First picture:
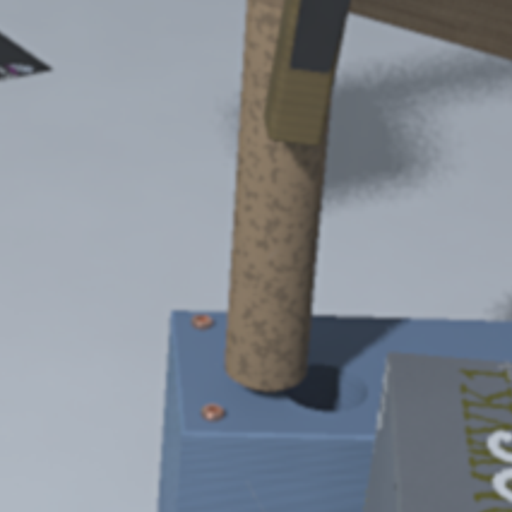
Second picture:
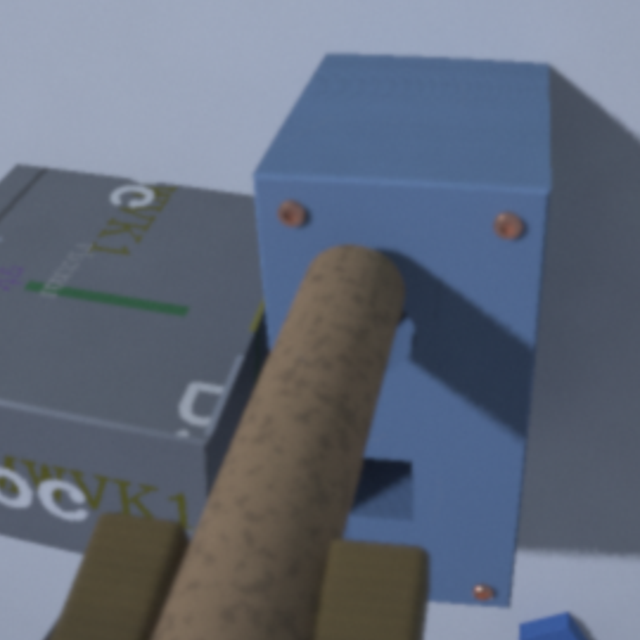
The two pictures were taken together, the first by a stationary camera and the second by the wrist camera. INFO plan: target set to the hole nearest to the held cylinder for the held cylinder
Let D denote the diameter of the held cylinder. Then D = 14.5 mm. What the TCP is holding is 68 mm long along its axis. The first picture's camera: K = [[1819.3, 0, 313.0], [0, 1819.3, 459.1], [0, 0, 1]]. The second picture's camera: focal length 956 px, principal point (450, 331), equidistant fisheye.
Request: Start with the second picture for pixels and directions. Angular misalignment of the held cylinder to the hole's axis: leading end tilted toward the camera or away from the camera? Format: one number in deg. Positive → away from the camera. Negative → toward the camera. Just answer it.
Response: +1.1
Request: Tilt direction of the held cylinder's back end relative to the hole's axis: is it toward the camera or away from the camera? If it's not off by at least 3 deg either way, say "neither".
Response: neither
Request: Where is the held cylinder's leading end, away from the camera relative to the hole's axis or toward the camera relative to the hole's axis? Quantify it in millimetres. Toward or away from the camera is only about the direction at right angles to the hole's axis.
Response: Toward, 10.5 mm
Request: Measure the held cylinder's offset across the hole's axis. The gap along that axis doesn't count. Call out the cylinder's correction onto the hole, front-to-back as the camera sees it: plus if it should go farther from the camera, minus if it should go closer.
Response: +10.5 mm
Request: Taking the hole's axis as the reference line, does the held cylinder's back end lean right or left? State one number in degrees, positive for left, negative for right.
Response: +1.2
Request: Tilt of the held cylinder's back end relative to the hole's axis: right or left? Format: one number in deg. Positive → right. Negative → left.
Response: -1.2
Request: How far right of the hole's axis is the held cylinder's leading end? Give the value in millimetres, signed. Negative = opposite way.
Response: -3.3
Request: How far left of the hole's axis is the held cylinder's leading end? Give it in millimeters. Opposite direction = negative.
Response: +3.3
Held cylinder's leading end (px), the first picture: (265, 367)
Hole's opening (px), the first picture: (324, 387)
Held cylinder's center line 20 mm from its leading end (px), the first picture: (273, 268)
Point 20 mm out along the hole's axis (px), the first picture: (336, 289)
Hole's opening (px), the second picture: (364, 335)
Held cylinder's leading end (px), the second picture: (354, 289)
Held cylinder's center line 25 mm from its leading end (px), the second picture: (316, 397)
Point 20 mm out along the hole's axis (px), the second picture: (341, 421)
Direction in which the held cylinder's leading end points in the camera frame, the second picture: [0.10, -0.56, 0.83]
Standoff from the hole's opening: 4.2 mm
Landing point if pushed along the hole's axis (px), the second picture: (359, 273)
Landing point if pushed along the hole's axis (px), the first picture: (263, 387)
